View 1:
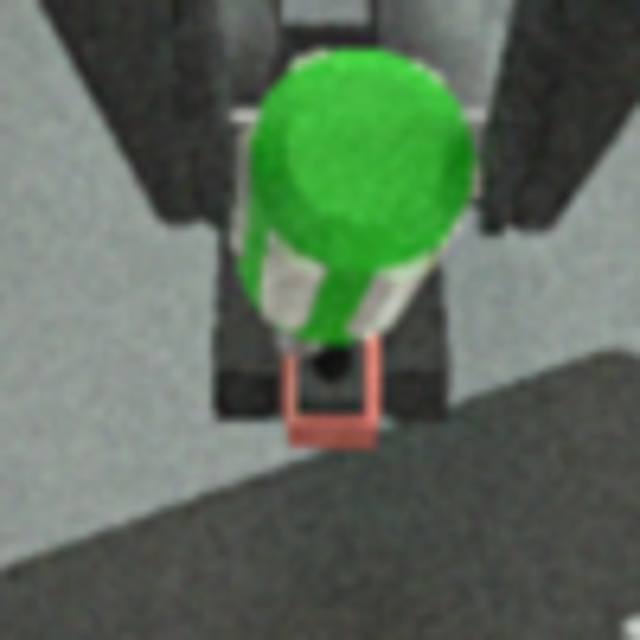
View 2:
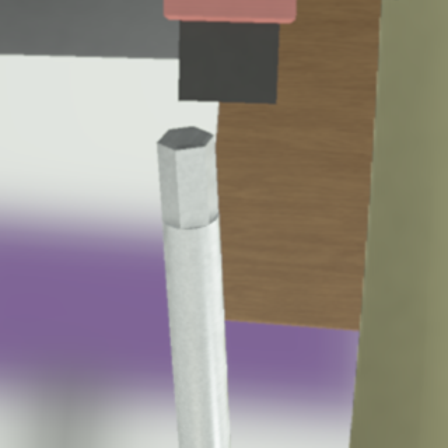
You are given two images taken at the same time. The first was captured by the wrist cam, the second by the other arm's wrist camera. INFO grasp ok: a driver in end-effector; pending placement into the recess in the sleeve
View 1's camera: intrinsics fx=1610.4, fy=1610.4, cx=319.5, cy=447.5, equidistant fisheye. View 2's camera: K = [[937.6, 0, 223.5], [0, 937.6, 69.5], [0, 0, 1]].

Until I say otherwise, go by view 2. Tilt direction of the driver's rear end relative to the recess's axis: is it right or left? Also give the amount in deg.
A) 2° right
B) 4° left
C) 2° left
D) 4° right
D
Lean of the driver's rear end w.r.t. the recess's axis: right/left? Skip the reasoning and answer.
right
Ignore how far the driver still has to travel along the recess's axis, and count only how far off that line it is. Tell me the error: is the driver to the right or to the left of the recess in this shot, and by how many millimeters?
To the left, 4.6 millimeters
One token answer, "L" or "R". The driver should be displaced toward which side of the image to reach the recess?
R
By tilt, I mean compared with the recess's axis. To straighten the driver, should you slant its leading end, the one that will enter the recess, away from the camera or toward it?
away
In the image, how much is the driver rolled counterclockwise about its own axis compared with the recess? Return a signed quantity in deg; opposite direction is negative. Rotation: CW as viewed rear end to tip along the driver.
+17
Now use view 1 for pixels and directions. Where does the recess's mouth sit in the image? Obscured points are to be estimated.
(331, 360)
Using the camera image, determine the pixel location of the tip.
(299, 338)
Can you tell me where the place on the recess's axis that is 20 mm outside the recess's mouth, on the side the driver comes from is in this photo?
(332, 317)
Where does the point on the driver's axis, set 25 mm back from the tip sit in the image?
(310, 306)
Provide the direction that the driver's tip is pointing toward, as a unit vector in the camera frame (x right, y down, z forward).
[-0.07, 0.10, 0.99]
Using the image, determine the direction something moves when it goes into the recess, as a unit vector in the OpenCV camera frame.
[0.00, 0.23, 0.97]
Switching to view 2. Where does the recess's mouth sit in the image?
(227, 90)
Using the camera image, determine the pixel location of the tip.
(185, 135)
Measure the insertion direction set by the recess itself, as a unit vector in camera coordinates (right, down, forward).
[0.03, -0.98, -0.21]
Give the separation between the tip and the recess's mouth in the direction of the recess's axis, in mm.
4.9
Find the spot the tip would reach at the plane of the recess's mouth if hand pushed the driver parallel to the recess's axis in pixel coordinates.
(186, 92)
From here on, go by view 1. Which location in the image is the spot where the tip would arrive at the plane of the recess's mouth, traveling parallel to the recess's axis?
(299, 348)
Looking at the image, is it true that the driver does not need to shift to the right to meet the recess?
No
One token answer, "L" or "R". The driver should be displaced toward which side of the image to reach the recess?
R
